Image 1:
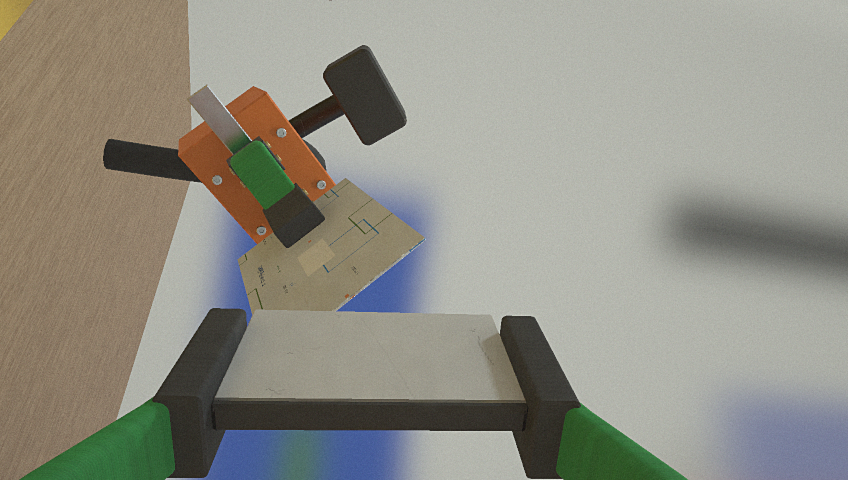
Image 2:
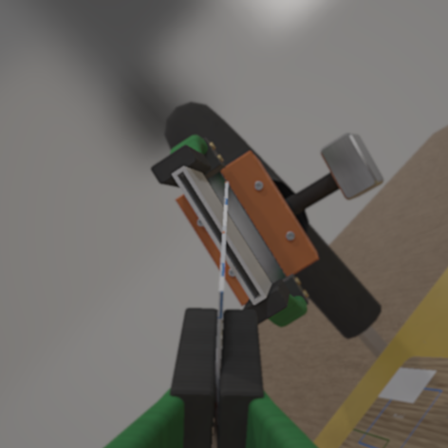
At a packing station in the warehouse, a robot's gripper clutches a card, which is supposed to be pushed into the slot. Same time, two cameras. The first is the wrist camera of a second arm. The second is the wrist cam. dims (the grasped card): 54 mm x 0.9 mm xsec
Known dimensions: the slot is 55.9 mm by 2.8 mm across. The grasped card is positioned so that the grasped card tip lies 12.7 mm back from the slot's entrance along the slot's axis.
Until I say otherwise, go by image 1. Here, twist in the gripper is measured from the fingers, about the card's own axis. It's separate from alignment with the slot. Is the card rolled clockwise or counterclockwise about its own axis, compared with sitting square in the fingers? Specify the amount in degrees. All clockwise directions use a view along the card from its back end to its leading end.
0°
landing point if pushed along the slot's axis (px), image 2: [228, 252]
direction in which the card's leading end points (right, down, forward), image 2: [-0.05, -0.32, 0.95]
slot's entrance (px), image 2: [219, 235]
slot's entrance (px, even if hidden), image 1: [375, 322]
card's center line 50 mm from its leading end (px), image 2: [220, 324]
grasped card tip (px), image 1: [347, 300]
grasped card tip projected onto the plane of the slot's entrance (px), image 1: [345, 322]
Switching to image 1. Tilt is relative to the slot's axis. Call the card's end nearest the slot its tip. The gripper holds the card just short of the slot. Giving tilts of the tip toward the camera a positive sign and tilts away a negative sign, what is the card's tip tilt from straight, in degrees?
+4°
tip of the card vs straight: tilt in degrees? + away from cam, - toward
-4°
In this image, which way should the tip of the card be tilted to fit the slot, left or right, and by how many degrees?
Left, 18 degrees
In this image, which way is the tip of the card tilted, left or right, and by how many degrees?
Right, 18 degrees
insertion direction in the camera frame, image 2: [0.07, -0.03, 1.00]
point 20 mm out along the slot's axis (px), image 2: [209, 238]
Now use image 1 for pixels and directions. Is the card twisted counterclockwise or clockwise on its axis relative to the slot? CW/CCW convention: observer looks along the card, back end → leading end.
clockwise
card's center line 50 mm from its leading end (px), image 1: [310, 245]
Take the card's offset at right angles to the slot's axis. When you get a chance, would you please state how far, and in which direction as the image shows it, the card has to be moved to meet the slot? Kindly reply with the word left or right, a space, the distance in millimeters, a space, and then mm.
right 7.5 mm
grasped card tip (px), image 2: [223, 255]
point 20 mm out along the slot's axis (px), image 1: [376, 288]
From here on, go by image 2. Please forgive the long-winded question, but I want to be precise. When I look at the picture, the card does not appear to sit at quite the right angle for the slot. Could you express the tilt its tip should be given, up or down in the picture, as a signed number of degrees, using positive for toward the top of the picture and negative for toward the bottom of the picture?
-17°
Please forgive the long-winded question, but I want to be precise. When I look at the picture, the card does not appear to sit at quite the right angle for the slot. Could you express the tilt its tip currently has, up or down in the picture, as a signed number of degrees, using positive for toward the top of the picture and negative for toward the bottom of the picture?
+17°
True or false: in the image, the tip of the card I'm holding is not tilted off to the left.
False
